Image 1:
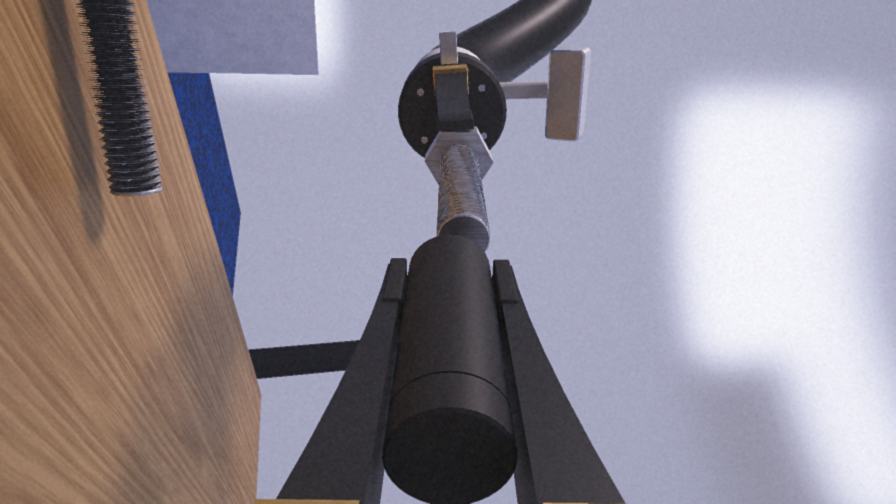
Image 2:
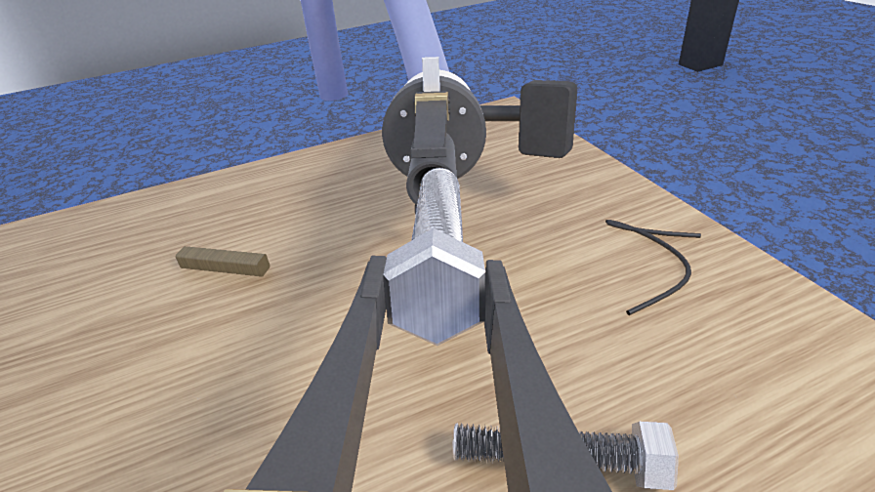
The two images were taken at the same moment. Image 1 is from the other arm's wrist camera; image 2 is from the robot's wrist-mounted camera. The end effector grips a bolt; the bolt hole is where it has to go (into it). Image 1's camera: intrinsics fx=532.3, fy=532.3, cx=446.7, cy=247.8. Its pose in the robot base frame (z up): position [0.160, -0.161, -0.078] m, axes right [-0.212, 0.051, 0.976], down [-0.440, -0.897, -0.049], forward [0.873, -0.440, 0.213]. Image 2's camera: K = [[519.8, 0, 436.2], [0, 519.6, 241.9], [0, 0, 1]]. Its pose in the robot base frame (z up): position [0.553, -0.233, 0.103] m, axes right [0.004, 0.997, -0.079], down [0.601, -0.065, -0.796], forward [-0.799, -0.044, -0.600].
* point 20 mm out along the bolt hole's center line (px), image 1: [449, 245]
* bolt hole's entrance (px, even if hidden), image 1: [449, 271]
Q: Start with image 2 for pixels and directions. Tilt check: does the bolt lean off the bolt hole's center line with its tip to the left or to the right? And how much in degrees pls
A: 0 degrees
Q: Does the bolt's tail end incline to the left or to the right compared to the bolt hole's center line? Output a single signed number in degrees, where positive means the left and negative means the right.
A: 0
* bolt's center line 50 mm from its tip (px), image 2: [438, 224]
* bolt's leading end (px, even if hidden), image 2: [439, 186]
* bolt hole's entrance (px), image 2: [431, 186]
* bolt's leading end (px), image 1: [463, 239]
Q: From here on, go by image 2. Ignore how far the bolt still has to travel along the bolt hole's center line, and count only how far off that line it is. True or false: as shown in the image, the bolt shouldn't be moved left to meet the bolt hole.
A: False
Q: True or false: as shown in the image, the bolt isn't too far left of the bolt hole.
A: True
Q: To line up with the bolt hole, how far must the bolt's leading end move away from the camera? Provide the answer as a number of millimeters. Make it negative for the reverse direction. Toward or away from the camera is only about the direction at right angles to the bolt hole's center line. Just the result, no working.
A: 5
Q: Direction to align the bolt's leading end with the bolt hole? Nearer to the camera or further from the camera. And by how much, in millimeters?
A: further, 5 mm
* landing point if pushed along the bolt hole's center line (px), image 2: [440, 177]
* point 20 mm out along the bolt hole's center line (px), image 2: [430, 198]
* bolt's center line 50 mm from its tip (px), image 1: [460, 192]
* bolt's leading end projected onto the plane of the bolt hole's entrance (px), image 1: [464, 259]
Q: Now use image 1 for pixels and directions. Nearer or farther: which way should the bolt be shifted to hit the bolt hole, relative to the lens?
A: Farther
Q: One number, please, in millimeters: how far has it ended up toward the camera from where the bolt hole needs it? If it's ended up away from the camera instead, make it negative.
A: +4 mm
